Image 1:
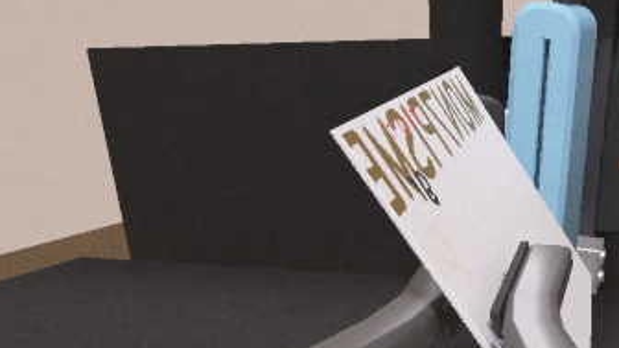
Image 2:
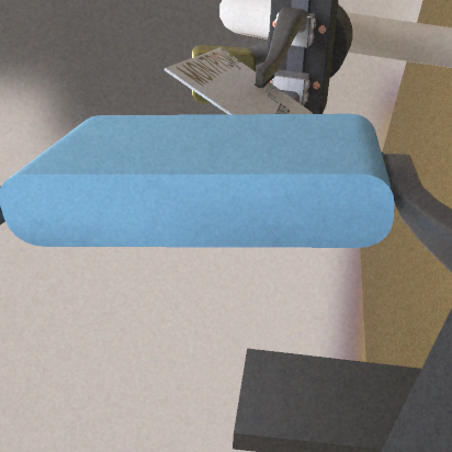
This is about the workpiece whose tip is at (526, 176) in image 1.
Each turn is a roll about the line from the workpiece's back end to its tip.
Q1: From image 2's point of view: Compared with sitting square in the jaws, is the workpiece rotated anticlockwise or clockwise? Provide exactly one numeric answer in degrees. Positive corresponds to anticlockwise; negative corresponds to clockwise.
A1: -30
